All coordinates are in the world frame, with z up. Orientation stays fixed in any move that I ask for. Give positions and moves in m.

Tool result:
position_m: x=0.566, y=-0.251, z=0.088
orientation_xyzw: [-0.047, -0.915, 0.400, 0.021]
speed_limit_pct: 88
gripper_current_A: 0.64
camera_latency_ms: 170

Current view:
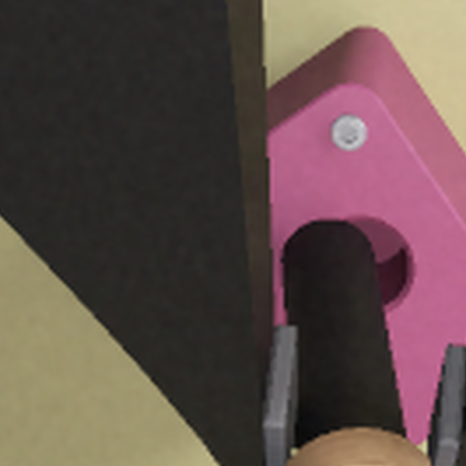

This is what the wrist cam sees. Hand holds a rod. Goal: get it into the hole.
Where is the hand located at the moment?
x=0.566, y=-0.251, z=0.088
